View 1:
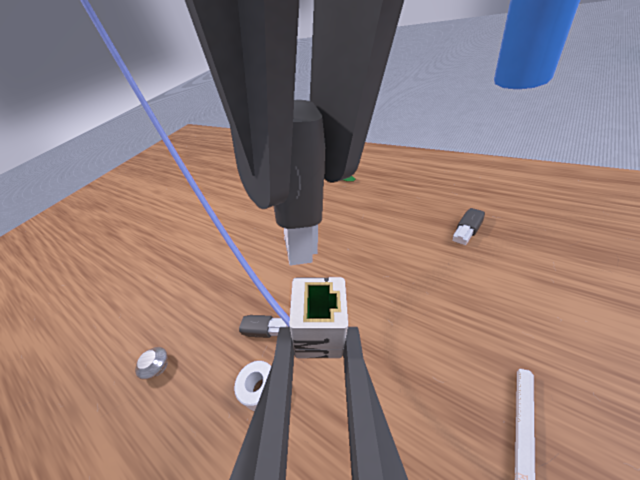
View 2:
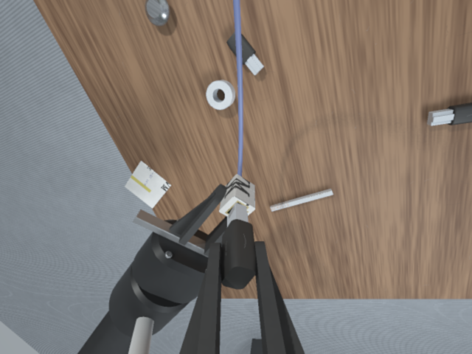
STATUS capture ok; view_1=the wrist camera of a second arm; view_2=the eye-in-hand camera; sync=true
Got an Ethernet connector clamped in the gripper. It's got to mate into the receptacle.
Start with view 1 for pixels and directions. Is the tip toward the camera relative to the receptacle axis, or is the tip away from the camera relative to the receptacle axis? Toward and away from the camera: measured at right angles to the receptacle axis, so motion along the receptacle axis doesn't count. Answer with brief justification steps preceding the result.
View 1: tip at (297, 251), receptacle at (318, 301)
View 2: tip at (236, 211), receptacle at (236, 210)
Let g be the gap along the axis, d the offset away from view 1's camera, and s the offset to the right in view 1
s ≈ -5.7 mm
In view 1 it looks 14.8 mm out along the axis: 0.51 g + 0.86 d + 0.05 s = 14.8
In view 2 it looks 0.8 mm out along the axis: 0.71 g - 0.62 d + 0.35 s = 0.8
Solving: g = 12.7 mm, d = 10.0 mm
Answer: away
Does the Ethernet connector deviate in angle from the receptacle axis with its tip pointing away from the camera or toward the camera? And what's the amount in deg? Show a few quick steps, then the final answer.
Tip at (297, 251)
30 mm back along its center line: (294, 156)
If it were straight, that would be at (290, 163)
The difference has a component of 7.2 px away from the camera
At about 2.36 px/mm, that's 7.2 / 2.36 = 3.1 mm
Its tail end leans asin(3.1 / 30) = 6° that way, so its tip points toward the camera
Answer: 6 degrees toward
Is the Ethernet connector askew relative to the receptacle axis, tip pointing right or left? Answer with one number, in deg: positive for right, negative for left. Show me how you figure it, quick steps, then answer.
Tip at (297, 251)
30 mm back along its center line: (294, 156)
If it were straight, that would be at (290, 163)
The difference has a component of 3.9 px right
At about 4.4 px/mm, that's 3.9 / 4.4 = 0.9 mm
Its tail end leans asin(0.9 / 30) = 2° that way, so its tip points left
Answer: -2
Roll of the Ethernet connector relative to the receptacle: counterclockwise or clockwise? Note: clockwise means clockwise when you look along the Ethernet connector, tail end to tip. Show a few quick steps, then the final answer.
Across its tip, its midline runs from (283, 252) to (312, 249)
Matched to the receptacle, that would run from (283, 250) to (312, 251)
So it's rolled about 12° counterclockwise
Answer: counterclockwise
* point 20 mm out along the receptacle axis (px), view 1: (318, 260)
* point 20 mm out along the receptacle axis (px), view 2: (234, 235)
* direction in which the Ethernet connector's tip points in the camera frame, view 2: [-0.01, -0.53, 0.85]
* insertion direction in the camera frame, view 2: [0.07, -0.59, 0.81]
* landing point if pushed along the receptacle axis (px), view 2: (238, 196)
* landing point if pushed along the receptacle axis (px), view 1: (299, 275)
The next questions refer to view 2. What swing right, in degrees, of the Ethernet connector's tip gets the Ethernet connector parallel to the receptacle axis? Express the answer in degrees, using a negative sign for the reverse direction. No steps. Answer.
4
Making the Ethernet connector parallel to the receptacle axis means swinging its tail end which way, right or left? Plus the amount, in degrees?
4 degrees left
